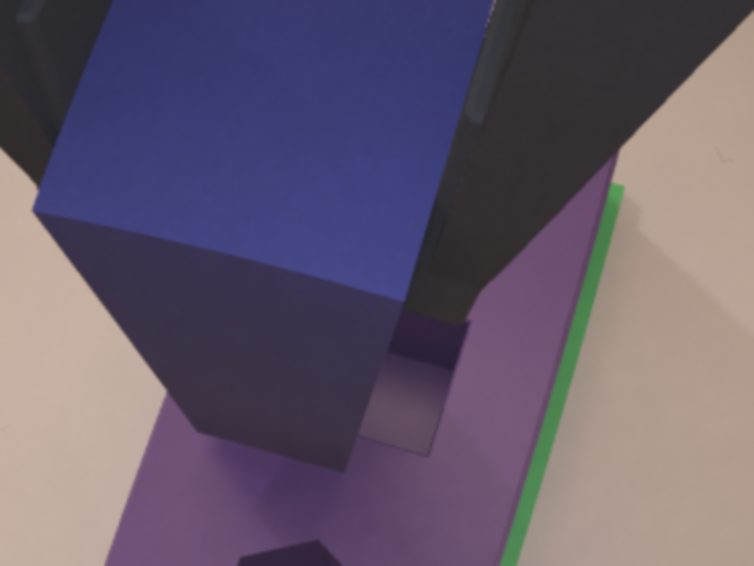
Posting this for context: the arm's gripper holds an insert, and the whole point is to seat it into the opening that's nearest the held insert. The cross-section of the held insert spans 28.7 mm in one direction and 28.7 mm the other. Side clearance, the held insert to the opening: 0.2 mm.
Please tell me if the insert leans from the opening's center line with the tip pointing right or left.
left

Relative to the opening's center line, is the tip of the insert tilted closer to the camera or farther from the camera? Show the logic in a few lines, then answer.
If it were straight, the insert would be seen about 22° from end-on
It's seen about 11° from end-on
Its back end leans 22 - 11 = 11° closer to the camera, so its tip points farther from the camera
Answer: farther

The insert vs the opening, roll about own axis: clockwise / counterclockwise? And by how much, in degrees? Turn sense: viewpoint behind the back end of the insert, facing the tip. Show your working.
Across its tip, its midline runs from (218, 360) to (365, 401)
Matched to the opening, that would run from (219, 358) to (365, 403)
So it's rolled about 2° counterclockwise
Answer: 2 deg counterclockwise

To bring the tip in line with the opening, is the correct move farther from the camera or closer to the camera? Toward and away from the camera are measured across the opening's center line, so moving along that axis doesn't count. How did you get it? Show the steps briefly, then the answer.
Tip at (292, 380), opening at (376, 366)
Gap along the axis ≈ 7.3 mm
Pushed straight in, it lands at (296, 393)
Its miss has a component of 8.7 px closer to the camera
Scale that way ≈ 4.73 px/mm
Offset = 8.7 / 4.73 = 1.8 mm
Answer: farther

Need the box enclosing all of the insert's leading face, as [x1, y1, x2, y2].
[197, 291, 386, 473]

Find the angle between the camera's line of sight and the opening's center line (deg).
22

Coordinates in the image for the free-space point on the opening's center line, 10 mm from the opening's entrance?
(374, 347)
